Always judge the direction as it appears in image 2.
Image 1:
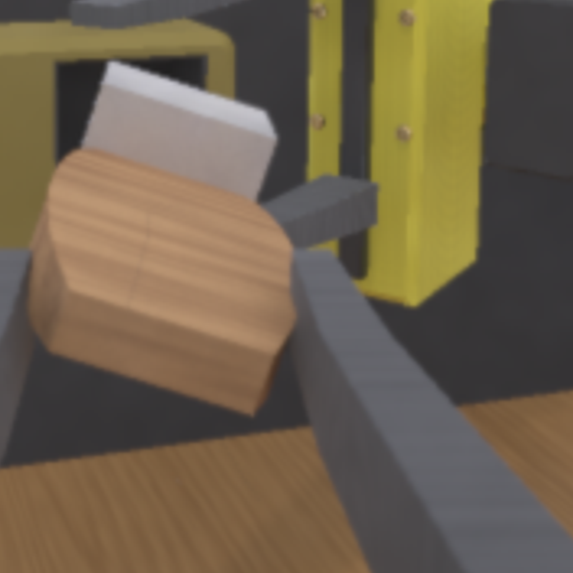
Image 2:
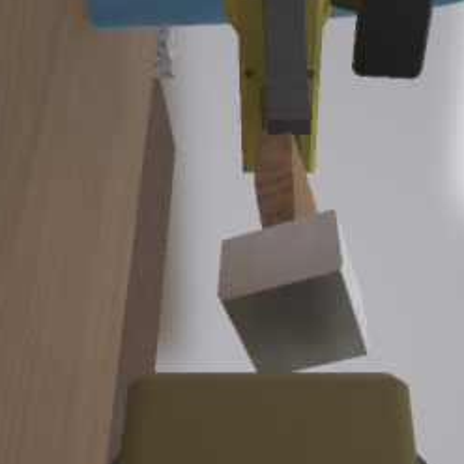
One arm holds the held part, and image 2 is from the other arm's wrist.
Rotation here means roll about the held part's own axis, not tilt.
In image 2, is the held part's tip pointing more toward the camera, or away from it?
Toward
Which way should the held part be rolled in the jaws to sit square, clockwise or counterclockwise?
Clockwise
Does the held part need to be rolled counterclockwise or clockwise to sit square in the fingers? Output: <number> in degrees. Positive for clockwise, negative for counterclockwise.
18
